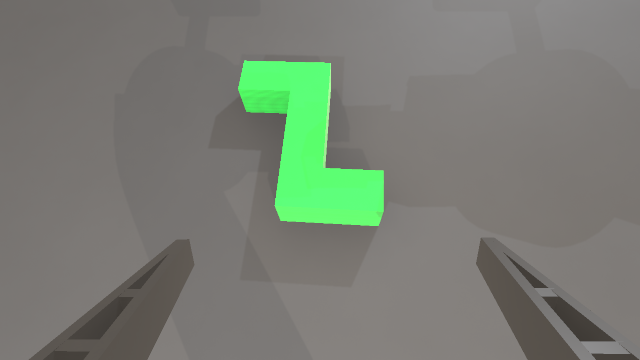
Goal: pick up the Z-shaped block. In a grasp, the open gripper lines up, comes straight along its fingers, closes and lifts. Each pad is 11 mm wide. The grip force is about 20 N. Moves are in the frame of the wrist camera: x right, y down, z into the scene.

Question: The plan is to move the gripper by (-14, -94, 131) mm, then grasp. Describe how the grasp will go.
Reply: The fingers miss it, and close on air.

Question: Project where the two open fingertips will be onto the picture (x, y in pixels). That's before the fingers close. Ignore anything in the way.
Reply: (238, 83) and (376, 80)

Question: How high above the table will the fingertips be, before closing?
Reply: 37 mm

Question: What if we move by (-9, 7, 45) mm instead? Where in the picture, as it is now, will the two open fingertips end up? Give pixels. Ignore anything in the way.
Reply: (206, 247) and (414, 246)

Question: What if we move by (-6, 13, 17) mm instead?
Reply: (192, 275) and (442, 274)
